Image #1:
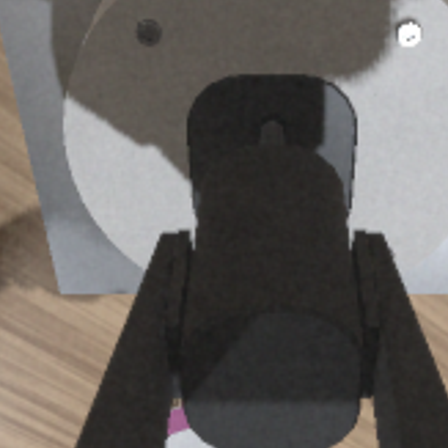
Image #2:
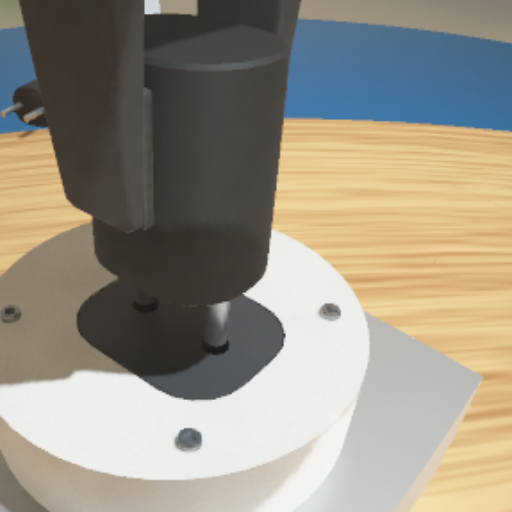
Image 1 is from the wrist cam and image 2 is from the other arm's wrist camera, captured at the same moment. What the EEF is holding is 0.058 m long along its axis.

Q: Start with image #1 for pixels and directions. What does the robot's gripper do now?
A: It's lined up and straight, so push it straight in.
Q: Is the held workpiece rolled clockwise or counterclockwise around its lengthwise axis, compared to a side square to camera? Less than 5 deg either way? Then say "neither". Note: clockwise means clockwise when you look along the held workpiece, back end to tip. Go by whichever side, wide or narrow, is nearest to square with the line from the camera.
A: neither
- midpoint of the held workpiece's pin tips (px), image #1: [272, 172]
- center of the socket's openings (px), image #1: [272, 169]
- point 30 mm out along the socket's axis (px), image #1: [272, 263]
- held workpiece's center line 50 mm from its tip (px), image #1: [272, 352]
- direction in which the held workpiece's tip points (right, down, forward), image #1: [0.00, -0.64, 0.77]
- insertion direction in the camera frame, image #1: [0.00, -0.64, 0.77]
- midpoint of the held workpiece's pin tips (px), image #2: [179, 319]
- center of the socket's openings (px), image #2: [179, 323]
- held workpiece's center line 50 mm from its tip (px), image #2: [182, 83]
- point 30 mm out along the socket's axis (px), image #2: [180, 195]
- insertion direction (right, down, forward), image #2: [-0.03, 0.68, 0.73]
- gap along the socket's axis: 1 mm
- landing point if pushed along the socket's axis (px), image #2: [179, 323]
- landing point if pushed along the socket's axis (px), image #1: [272, 169]
